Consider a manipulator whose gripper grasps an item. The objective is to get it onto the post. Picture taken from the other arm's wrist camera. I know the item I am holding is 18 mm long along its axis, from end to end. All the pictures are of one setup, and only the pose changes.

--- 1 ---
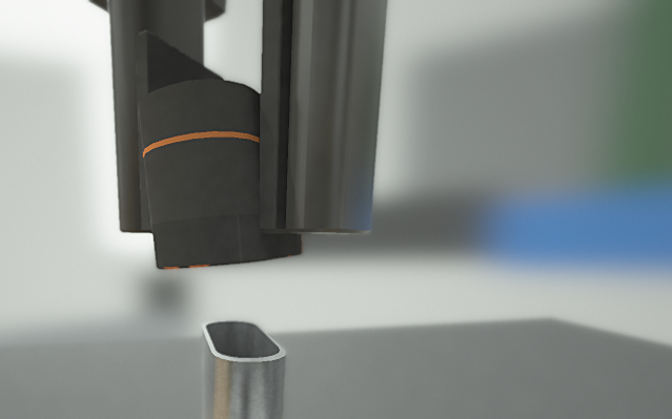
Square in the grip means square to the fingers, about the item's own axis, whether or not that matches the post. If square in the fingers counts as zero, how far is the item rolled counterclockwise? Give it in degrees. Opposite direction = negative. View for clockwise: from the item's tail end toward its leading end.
7
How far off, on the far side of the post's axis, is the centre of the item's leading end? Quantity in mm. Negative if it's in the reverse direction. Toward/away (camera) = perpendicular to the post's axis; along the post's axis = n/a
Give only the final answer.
2.0
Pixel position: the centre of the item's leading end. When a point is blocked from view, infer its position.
(237, 261)
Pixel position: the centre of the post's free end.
(238, 336)

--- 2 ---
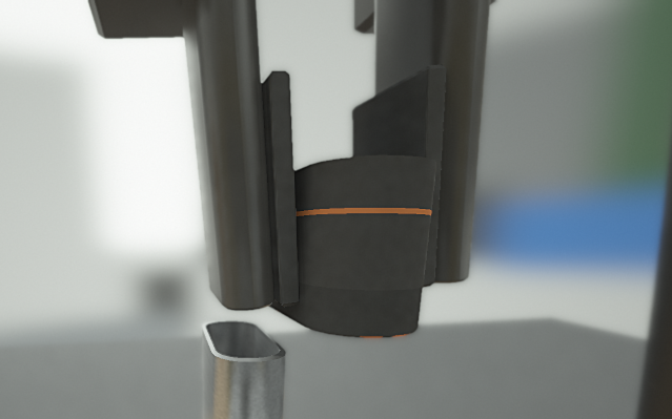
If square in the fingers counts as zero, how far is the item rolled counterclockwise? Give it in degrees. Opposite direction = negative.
2
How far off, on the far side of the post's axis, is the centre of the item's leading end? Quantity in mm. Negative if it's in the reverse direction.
2.8
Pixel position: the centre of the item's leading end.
(328, 313)
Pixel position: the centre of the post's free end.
(238, 336)

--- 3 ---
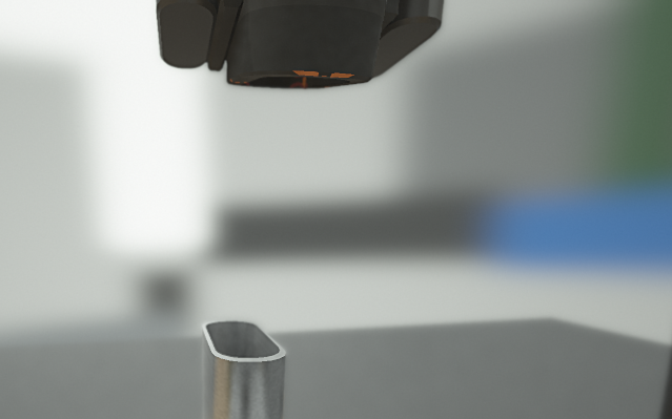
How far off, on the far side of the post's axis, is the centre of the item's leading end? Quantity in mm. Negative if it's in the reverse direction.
1.6
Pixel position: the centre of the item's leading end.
(288, 84)
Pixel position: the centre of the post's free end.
(238, 336)

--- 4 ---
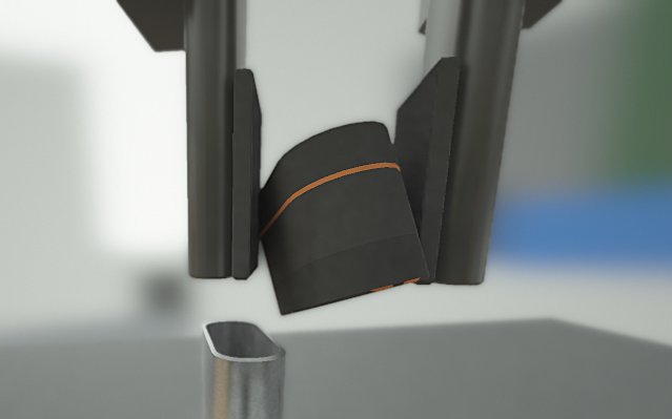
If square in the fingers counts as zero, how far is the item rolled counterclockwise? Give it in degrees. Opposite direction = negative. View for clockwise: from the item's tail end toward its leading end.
17
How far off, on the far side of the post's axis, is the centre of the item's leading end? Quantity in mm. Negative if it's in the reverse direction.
3.9
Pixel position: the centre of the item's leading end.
(343, 301)
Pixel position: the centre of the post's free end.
(238, 336)

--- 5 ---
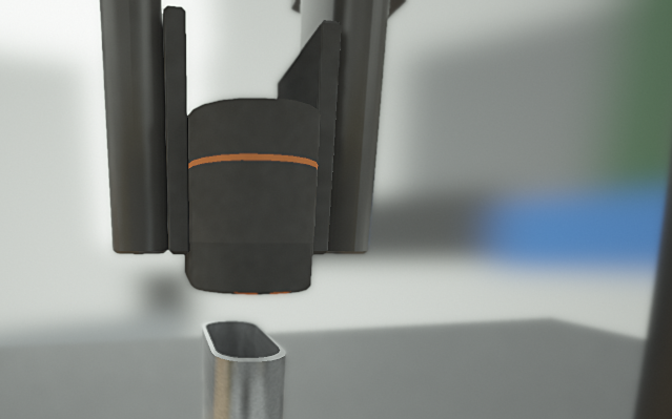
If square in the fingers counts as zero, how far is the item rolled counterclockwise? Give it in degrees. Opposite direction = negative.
0
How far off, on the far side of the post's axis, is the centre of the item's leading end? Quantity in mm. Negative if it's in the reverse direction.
0.0
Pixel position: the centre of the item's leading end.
(239, 280)
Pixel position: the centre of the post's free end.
(238, 336)

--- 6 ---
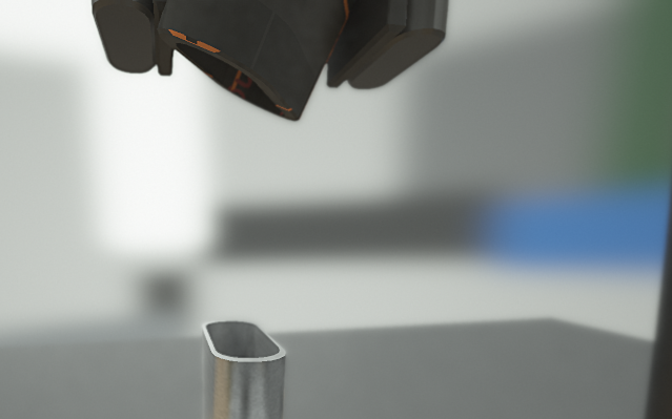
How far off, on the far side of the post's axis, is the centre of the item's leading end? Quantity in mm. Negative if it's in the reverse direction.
1.7
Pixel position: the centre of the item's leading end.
(238, 85)
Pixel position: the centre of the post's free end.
(238, 336)

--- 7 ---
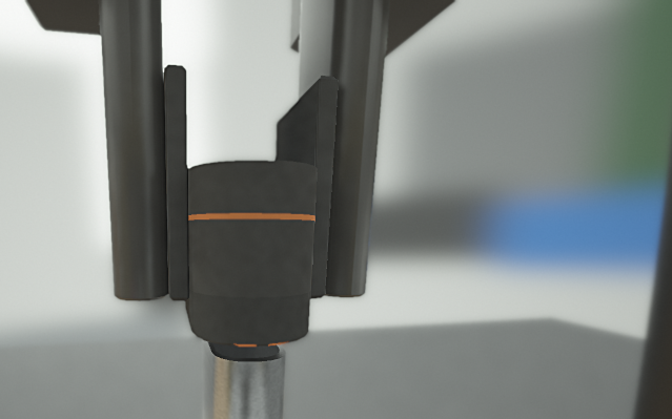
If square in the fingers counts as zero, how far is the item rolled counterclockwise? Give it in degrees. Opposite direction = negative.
0
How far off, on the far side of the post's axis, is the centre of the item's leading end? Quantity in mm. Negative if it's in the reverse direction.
0.0
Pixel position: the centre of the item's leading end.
(238, 318)
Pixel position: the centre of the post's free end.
(238, 336)

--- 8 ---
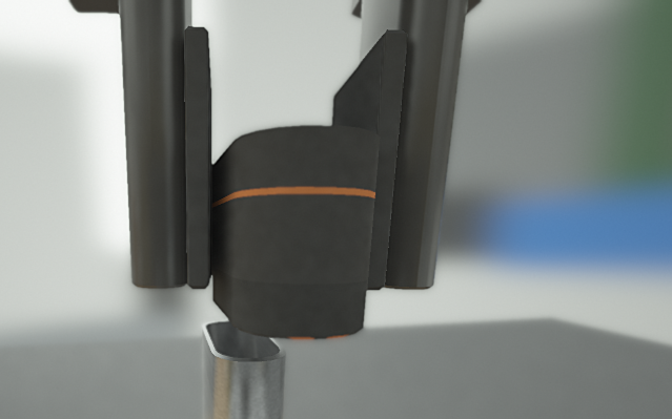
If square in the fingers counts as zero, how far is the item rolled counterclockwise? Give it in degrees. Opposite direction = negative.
10
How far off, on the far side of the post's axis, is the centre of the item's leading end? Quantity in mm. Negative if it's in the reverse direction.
-4.1
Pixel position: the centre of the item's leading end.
(276, 311)
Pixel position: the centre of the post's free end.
(238, 336)
